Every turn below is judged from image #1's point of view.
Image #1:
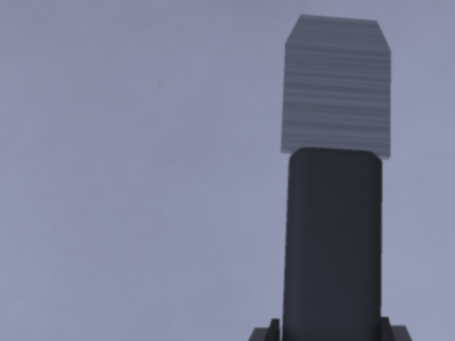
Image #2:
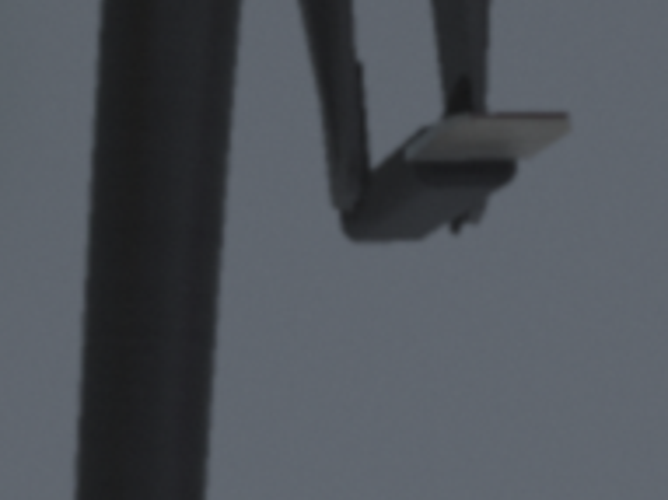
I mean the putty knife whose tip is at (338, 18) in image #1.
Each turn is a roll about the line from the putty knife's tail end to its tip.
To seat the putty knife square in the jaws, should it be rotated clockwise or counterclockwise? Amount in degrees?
7° counterclockwise
